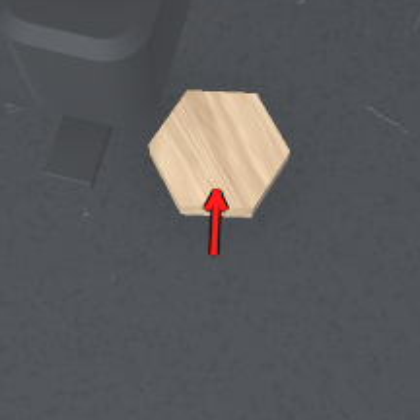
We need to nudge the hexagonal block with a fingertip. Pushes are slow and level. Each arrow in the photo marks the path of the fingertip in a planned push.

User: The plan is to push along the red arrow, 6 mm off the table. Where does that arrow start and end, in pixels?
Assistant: From (213, 253) to (216, 192)

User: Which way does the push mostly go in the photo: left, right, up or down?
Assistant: up

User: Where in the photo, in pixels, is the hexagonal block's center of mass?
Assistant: (218, 153)

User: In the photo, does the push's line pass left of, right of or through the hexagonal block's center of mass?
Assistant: Through it

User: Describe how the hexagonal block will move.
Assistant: It slides along with almost no turn.
